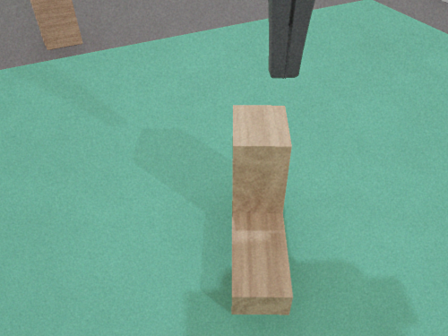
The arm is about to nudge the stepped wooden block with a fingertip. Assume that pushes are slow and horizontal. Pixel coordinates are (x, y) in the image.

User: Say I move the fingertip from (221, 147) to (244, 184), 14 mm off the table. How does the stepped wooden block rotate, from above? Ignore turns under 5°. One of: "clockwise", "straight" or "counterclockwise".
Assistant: straight
